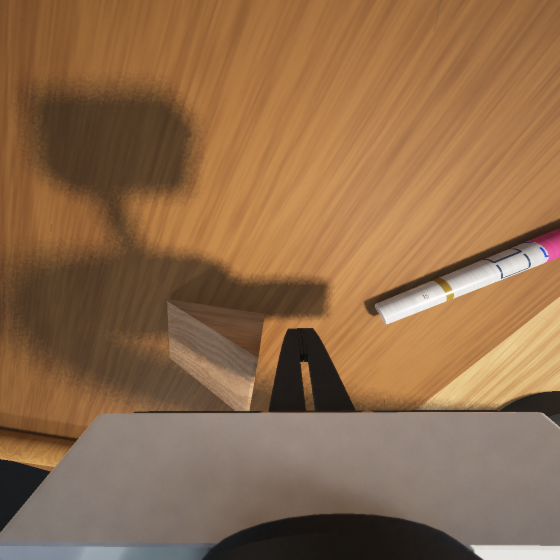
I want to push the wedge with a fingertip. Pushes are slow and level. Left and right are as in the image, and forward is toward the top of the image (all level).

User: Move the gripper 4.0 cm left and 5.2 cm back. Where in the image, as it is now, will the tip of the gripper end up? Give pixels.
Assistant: [242, 390]

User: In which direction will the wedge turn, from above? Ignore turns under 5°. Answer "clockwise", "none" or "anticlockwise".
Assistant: clockwise
